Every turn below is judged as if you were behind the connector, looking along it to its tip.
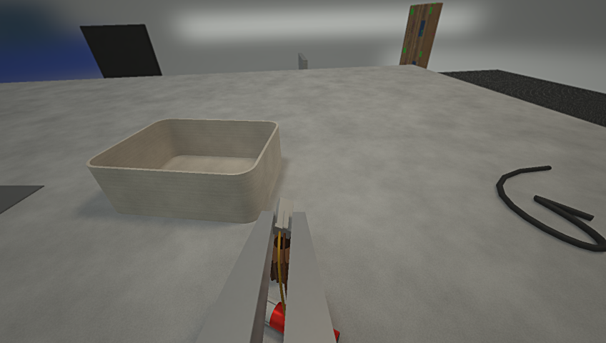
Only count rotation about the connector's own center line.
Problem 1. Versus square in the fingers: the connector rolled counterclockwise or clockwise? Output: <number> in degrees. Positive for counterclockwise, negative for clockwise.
-25
